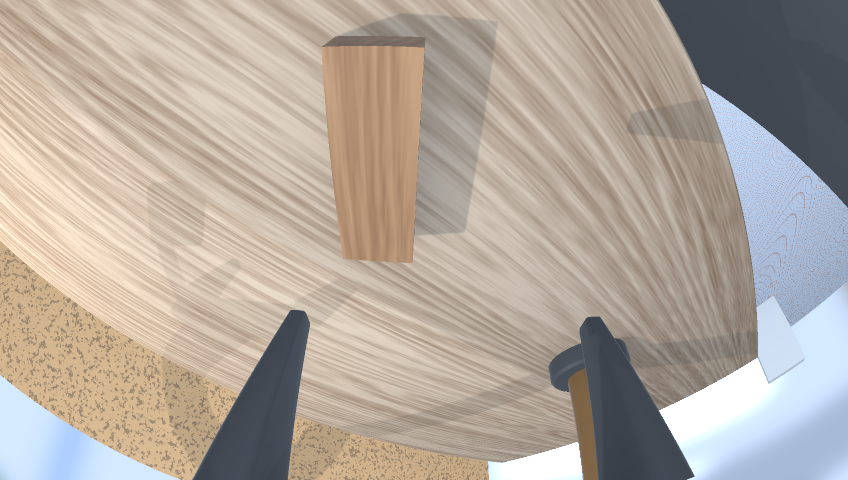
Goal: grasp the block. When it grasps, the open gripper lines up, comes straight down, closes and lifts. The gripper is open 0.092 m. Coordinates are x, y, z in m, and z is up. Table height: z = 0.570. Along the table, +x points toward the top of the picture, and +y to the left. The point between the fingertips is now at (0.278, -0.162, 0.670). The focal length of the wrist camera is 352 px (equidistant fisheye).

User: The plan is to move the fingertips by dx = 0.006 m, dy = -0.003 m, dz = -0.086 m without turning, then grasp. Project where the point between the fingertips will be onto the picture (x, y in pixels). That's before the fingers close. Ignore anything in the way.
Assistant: (451, 165)

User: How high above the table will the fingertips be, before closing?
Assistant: 0.015 m

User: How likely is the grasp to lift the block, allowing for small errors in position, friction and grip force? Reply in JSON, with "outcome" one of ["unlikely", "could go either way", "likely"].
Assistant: {"outcome": "unlikely"}
